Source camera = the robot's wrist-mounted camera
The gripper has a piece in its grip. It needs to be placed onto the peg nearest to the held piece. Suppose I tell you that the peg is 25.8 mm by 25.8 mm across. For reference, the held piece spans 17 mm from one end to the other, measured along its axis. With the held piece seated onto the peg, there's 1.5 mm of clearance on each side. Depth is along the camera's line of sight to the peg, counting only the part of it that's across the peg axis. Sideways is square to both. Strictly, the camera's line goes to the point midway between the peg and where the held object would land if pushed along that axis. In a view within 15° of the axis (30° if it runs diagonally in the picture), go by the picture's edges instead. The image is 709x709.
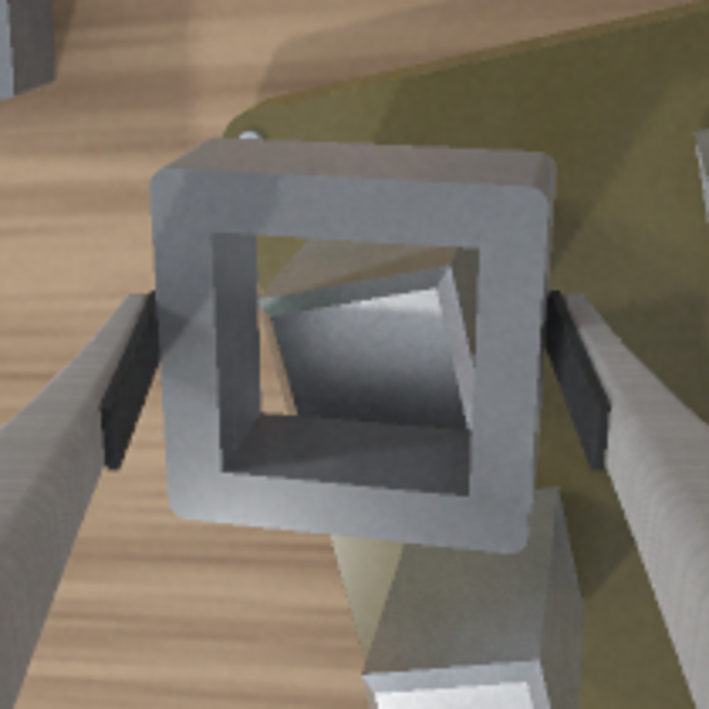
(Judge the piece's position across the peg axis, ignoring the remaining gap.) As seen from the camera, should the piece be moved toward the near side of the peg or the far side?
far
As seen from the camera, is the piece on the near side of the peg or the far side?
near
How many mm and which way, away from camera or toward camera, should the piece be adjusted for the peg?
9.2 mm away from the camera.
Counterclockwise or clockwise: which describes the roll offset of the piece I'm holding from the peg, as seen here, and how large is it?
Clockwise, 14°.
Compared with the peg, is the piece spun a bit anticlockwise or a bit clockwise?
clockwise
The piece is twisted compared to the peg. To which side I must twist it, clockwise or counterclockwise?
Counterclockwise
